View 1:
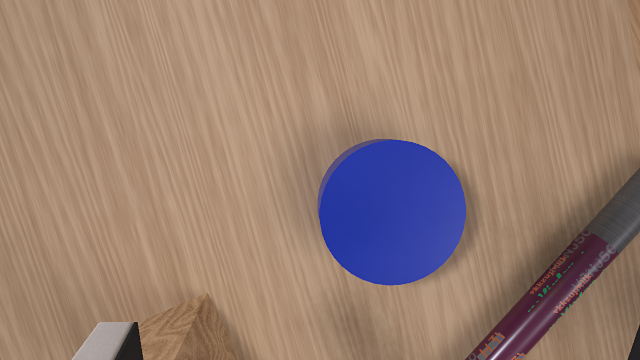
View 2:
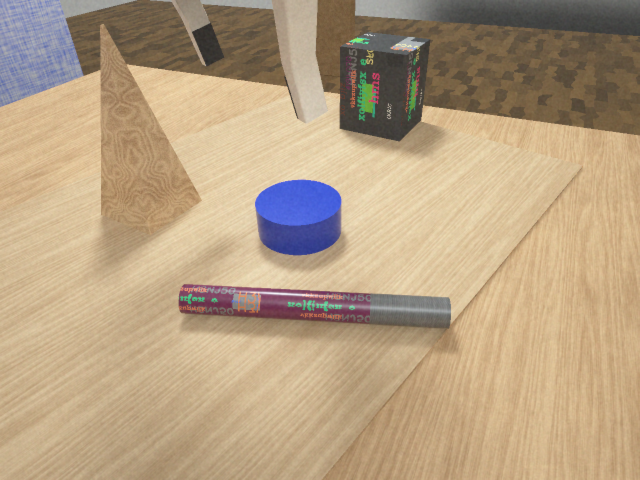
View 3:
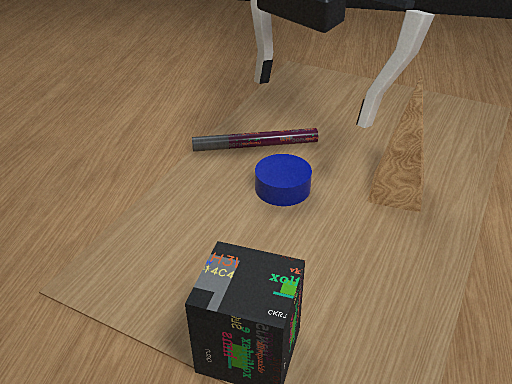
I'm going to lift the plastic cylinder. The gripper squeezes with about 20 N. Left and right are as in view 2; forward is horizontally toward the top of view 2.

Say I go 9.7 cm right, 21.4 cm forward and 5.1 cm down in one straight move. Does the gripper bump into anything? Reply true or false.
true
